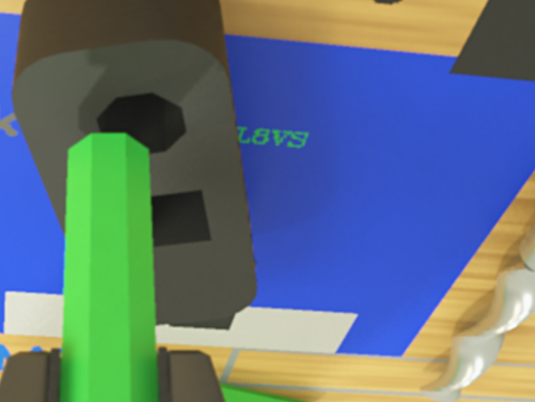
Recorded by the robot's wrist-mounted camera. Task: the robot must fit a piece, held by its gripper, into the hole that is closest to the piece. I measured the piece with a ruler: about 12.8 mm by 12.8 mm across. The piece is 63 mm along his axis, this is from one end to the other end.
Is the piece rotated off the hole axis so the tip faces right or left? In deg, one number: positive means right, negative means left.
-0.7

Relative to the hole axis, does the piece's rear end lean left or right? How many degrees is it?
0.7 degrees right

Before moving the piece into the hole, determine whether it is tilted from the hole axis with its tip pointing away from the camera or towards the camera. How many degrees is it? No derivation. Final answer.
0.5 degrees towards

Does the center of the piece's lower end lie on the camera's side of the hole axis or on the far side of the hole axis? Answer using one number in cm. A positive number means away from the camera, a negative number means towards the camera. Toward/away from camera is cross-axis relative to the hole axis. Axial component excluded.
+0.13

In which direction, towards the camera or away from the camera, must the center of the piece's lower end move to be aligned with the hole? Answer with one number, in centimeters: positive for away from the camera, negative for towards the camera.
-0.13

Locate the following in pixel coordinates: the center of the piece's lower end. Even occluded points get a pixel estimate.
(108, 160)

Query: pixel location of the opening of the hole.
(141, 125)

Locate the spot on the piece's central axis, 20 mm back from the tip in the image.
(108, 261)

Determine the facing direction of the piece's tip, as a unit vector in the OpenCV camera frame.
[-0.02, -0.77, 0.63]

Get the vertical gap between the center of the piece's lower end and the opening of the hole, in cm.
0.67

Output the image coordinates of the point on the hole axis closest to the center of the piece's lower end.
(142, 155)

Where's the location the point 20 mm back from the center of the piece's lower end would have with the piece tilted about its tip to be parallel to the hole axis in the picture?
(107, 260)

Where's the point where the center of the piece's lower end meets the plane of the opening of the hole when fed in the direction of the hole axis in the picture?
(109, 130)
